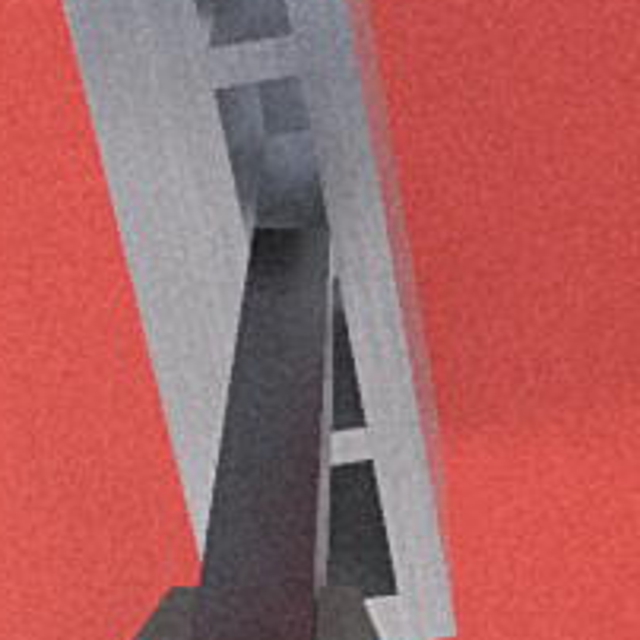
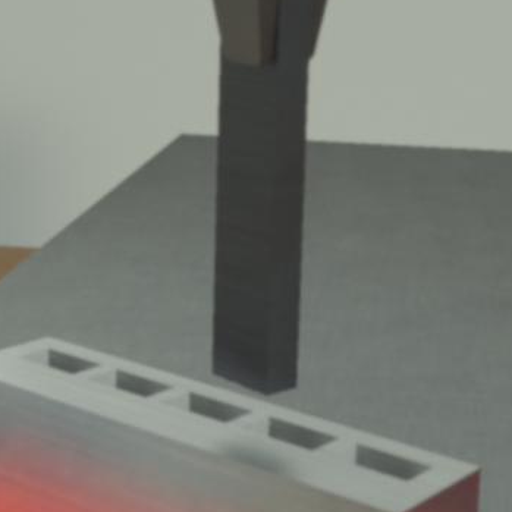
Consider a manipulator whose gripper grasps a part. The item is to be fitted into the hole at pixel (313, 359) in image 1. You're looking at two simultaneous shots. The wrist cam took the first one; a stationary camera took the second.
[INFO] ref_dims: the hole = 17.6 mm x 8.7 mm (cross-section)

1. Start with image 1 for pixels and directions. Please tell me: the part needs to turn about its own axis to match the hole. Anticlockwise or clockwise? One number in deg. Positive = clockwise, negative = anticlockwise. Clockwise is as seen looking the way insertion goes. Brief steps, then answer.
Across its tip, its midline runs from (255, 306) to (332, 306)
Matched to the hole, that would run from (256, 312) to (331, 300)
So it's rolled about 10° clockwise
Answer: -10

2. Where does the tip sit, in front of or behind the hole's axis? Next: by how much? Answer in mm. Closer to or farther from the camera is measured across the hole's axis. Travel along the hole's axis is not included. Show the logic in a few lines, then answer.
Image 1: tip at (294, 306), hole at (313, 359)
Image 2: tip at (253, 381), hole at (289, 433)
Let g be the gap along the axis, d the offset away from image 1's camera, and s the offset to the right in image 1
s ≈ -2.4 mm
In image 1 it looks -5.2 mm out along the axis: 0.39 g + 0.92 d + 0.01 s = -5.2
In image 2 it looks 9.7 mm out along the axis: 0.93 g - 0.29 d + 0.22 s = 9.7
Solving: g = 8.2 mm, d = -9.1 mm
Answer: in front, 9.1 mm

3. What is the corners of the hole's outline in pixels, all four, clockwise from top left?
(256, 289), (338, 276), (367, 426), (288, 439)

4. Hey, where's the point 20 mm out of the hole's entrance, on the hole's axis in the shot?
(308, 439)

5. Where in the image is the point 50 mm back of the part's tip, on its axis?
(273, 540)

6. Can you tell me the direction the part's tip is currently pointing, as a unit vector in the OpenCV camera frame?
[-0.01, -0.51, 0.86]

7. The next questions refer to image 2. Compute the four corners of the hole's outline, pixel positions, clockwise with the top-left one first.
(240, 428), (269, 416), (339, 437), (312, 451)

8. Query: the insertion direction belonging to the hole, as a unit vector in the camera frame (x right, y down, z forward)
[-0.05, 0.98, 0.19]

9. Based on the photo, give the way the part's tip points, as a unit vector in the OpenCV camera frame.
[-0.05, 0.98, 0.19]

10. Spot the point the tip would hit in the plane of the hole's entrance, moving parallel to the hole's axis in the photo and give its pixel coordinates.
(252, 421)

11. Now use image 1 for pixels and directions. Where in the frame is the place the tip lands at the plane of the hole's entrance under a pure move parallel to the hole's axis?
(296, 277)

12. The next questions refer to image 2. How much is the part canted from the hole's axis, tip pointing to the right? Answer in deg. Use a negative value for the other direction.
0
